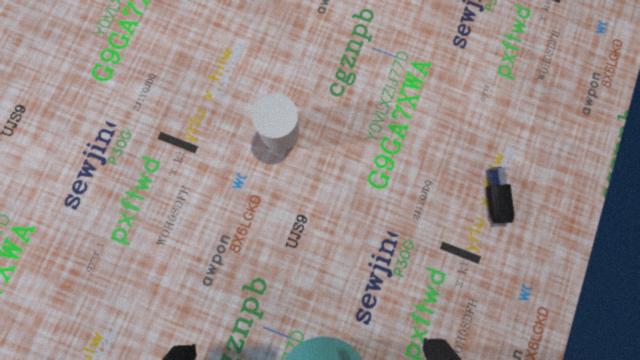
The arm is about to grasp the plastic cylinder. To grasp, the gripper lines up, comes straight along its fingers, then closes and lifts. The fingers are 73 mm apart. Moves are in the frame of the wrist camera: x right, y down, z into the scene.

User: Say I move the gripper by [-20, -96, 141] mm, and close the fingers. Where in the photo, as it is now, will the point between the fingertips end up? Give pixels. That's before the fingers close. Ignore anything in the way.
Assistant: [290, 126]

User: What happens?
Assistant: It's held firmly, and lifts cleanly.

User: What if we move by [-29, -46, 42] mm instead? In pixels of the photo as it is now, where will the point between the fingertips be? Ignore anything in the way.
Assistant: [251, 196]

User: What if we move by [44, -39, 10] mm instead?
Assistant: [433, 222]

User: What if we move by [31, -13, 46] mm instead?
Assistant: [380, 266]

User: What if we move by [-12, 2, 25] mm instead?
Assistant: [283, 317]

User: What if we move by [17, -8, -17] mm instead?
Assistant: [372, 352]

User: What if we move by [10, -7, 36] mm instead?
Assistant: [336, 286]

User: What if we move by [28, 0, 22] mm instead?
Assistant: [382, 316]

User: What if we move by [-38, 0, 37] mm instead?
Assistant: [228, 300]
